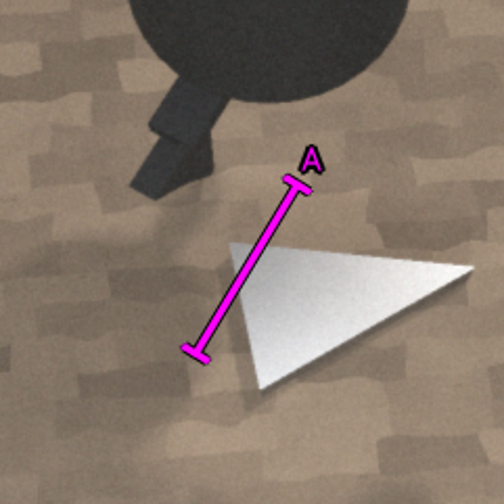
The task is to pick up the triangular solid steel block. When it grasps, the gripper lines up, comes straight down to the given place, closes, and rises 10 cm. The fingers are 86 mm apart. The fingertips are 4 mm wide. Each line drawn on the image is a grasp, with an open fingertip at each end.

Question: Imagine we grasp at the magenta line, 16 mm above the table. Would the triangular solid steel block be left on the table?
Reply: Yes
